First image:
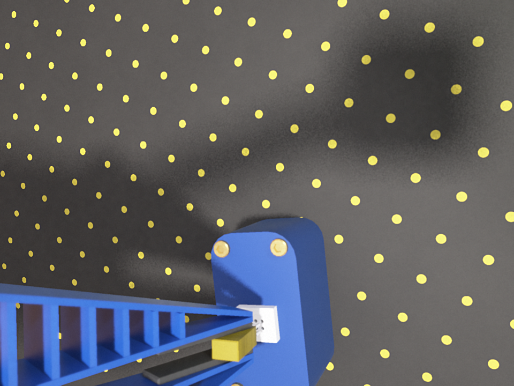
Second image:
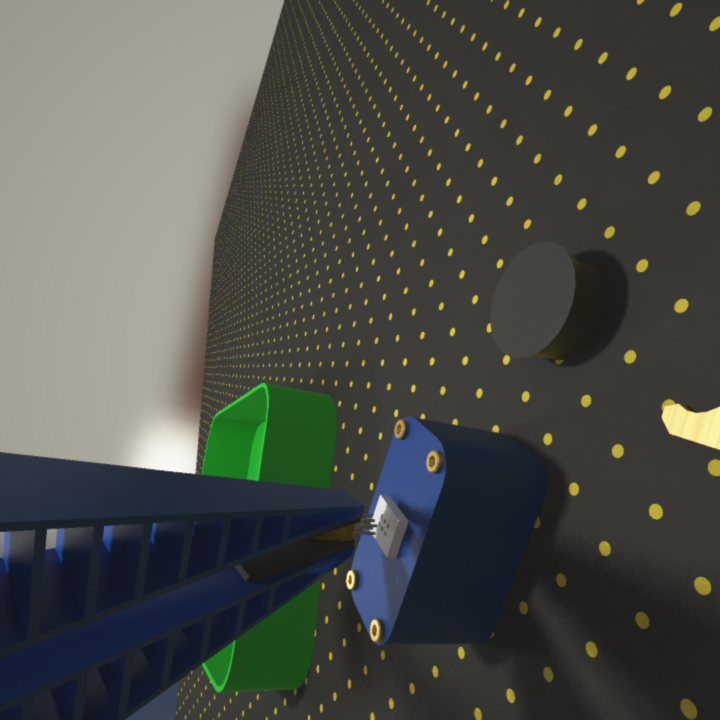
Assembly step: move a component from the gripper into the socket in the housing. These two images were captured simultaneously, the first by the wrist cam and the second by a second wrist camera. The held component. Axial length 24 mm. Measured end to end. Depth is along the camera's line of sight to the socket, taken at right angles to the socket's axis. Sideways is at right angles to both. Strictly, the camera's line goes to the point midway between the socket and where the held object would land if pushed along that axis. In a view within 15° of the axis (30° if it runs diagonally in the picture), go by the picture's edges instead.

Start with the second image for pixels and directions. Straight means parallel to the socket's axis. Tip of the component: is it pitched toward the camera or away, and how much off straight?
Toward, 6.5°
